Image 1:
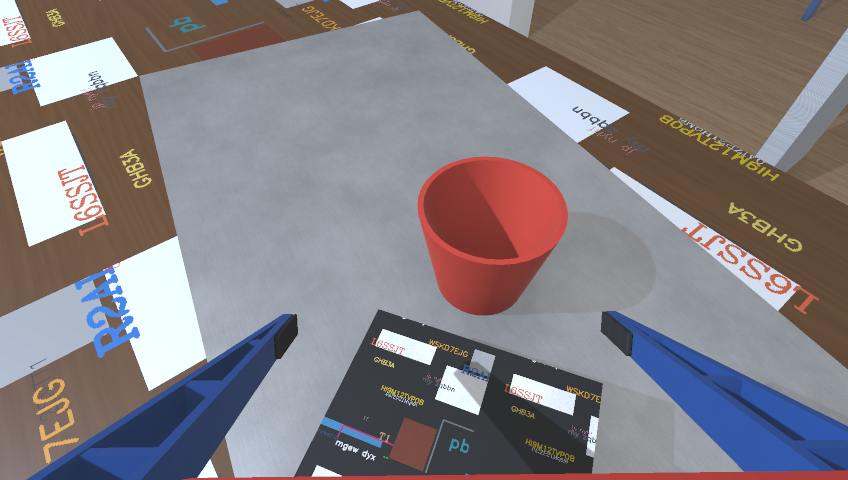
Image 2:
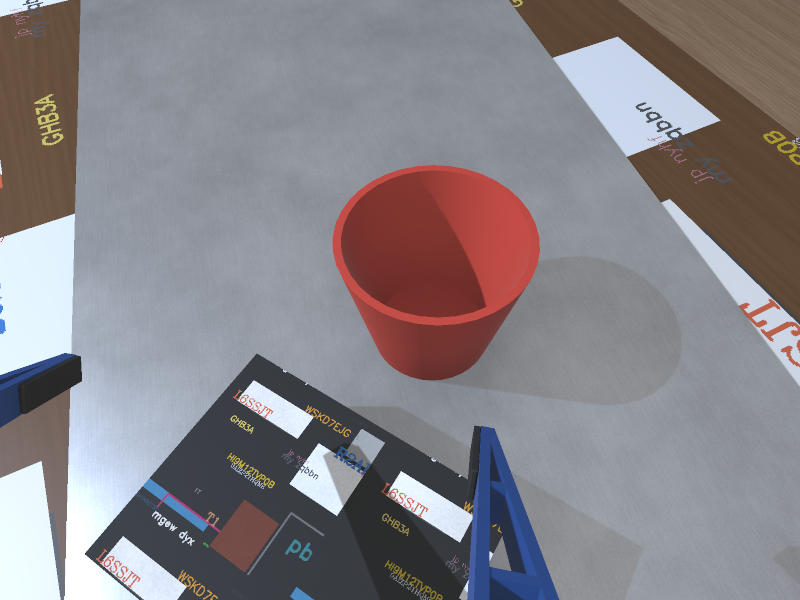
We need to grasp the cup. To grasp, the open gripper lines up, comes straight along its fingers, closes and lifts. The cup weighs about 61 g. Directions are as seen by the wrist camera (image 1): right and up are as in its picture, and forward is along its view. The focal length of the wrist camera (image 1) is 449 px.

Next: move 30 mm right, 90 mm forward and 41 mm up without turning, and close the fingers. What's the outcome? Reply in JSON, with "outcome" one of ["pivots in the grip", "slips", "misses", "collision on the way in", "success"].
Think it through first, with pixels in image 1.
Open fingertips: (396, 220) and (591, 218)
Their height above the table: 72 mm
Way in: clear.
The fingers overlap it by 6 mm from their tips.
Width at the pads: 81 mm
Once gripped, the pads press on it about 15° from head-on.
Weight: about 61 g
Center of mass: (484, 248)
The pads can hold that.
Answer: {"outcome": "success"}

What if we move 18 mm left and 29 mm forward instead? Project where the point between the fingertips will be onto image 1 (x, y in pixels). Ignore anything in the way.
(403, 310)

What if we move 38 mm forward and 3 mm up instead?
(444, 299)

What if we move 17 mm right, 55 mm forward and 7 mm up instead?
(478, 286)

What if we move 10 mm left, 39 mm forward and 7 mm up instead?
(422, 291)

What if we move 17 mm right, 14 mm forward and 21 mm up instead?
(491, 263)

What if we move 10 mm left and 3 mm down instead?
(421, 330)

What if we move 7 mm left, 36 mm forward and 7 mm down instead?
(428, 323)
